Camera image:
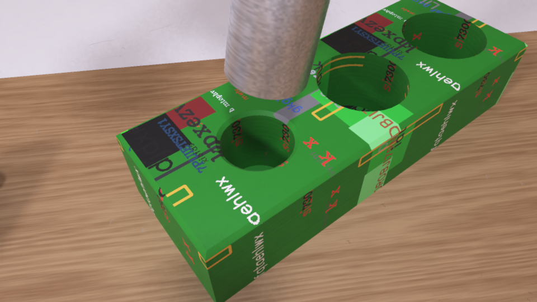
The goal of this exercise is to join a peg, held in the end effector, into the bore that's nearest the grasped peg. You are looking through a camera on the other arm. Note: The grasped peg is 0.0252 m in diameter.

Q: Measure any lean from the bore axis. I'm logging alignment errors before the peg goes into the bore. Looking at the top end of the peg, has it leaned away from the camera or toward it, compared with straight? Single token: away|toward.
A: away
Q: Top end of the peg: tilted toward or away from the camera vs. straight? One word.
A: away
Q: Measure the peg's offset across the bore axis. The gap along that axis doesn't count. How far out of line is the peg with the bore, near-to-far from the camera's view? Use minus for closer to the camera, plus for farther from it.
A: +2.4 mm
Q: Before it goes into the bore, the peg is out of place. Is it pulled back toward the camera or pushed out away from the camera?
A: Pushed out
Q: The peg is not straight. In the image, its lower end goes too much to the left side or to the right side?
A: left
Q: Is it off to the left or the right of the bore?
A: right
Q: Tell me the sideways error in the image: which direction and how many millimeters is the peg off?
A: Right, 3.6 mm
